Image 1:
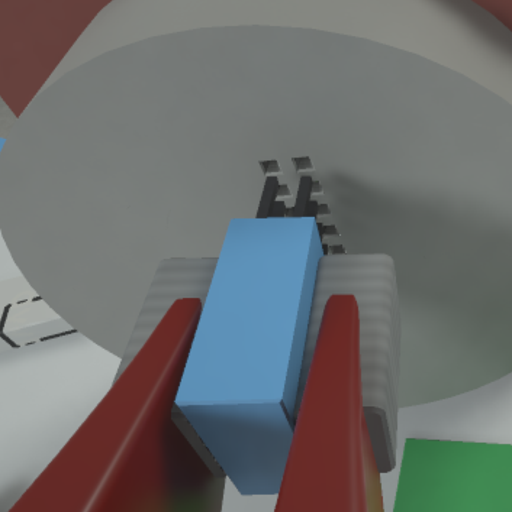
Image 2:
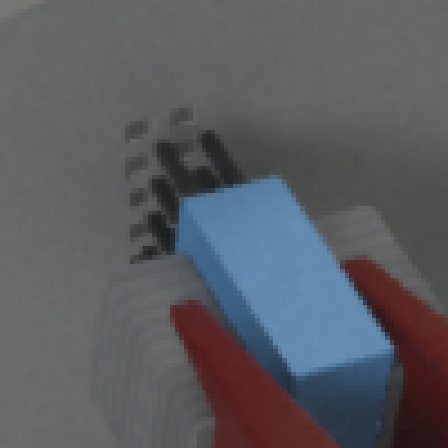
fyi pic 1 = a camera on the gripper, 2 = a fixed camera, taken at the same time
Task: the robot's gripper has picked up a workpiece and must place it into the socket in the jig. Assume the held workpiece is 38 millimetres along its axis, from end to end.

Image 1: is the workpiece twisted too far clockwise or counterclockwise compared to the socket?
clockwise

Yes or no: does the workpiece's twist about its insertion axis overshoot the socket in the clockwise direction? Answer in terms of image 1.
Yes

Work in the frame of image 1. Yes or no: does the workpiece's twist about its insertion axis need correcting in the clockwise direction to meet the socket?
No
